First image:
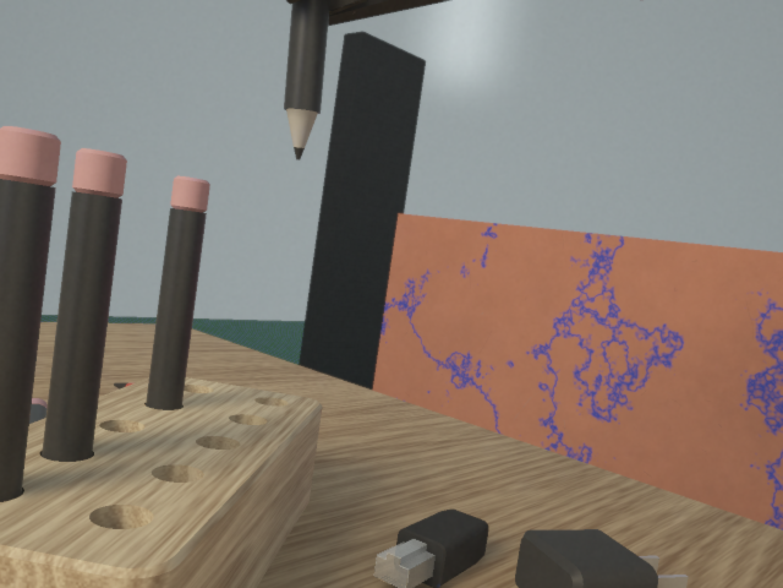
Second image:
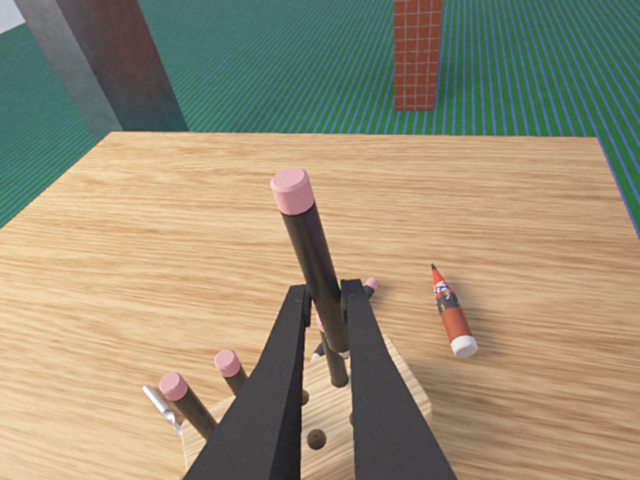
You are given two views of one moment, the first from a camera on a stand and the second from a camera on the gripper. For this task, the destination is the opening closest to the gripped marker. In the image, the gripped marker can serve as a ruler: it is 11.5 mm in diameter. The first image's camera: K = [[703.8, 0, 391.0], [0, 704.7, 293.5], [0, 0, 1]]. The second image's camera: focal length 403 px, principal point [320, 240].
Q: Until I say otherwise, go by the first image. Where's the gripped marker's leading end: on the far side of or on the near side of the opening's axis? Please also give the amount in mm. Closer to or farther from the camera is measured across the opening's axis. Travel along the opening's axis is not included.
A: Near side, 4.3 mm
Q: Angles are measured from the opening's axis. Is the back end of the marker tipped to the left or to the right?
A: left
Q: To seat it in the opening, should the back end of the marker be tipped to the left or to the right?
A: right
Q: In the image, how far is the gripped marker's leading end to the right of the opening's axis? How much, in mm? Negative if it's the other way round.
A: 4.7
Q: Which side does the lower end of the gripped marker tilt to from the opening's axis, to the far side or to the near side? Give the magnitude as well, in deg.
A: Far side, 3 degrees
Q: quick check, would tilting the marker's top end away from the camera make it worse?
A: no
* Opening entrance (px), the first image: [248, 419]
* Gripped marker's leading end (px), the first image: [298, 159]
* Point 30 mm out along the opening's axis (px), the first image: [260, 329]
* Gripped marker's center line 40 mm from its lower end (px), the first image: [309, 27]
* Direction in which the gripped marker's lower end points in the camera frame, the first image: [-0.10, 0.99, 0.13]
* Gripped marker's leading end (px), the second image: [346, 358]
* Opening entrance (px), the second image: [358, 418]
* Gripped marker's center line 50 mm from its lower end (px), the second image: [325, 292]
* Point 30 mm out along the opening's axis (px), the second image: [355, 397]
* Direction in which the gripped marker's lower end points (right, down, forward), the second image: [0.21, 0.70, 0.68]
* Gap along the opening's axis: 85.0 mm
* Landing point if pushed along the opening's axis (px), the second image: [358, 429]
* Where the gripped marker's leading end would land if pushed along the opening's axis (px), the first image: [262, 424]
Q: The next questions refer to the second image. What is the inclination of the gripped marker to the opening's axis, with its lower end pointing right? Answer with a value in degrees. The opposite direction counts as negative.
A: 4
